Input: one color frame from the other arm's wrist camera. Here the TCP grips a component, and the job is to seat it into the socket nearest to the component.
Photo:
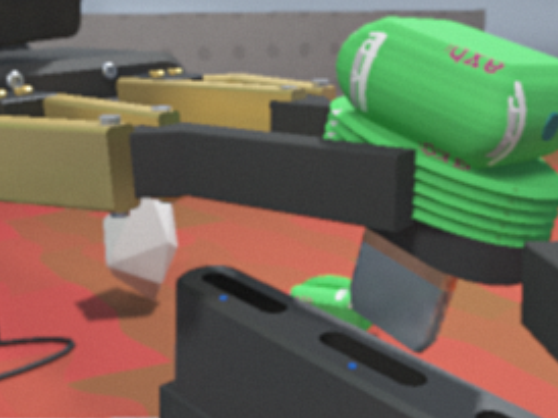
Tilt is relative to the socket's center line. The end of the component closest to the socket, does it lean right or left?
It leans left.

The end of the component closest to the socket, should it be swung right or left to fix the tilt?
It should be swung right.

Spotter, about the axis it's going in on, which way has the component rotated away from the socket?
Clockwise

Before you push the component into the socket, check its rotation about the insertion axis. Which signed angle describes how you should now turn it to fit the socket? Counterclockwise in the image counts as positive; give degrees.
+3.1°

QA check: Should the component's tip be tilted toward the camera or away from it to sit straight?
The tip should be tilted 3.1° toward the camera.

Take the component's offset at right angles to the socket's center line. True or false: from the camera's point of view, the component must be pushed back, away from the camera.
False

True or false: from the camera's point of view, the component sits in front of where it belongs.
False

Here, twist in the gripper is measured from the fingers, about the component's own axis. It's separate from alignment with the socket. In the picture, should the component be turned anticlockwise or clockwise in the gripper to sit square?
anticlockwise

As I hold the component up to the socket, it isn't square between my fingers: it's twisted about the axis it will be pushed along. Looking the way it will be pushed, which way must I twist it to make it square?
Counterclockwise

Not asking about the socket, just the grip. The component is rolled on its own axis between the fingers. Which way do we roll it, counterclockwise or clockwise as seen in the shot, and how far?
Counterclockwise, 10.7°

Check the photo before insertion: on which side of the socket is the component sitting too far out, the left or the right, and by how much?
The right, 2.7 mm

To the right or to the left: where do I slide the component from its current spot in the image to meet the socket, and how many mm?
To the left, 2.7 mm

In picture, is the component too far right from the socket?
Yes
